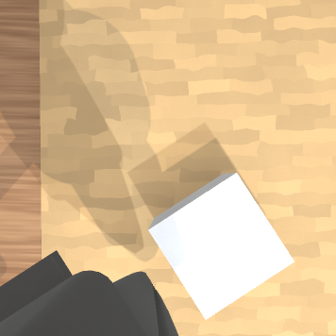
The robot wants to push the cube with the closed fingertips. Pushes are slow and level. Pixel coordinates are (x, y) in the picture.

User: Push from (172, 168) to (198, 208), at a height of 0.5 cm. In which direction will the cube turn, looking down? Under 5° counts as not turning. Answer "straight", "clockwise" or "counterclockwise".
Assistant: straight
